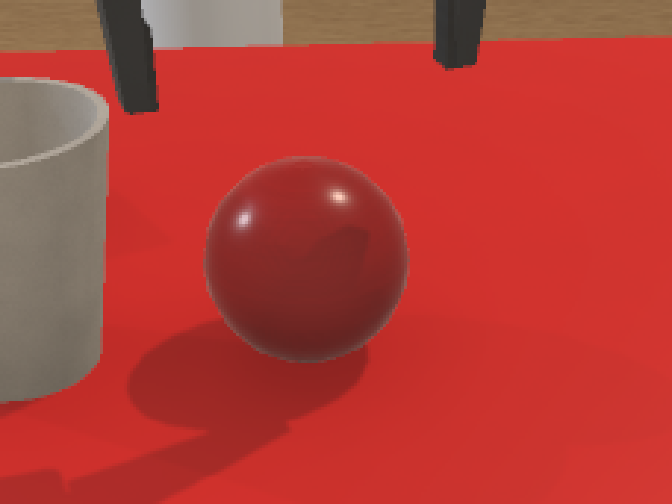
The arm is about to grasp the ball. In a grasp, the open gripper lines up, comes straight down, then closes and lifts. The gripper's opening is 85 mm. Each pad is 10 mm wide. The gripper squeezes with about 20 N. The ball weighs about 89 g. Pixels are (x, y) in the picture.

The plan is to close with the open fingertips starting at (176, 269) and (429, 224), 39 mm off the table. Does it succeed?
Yes
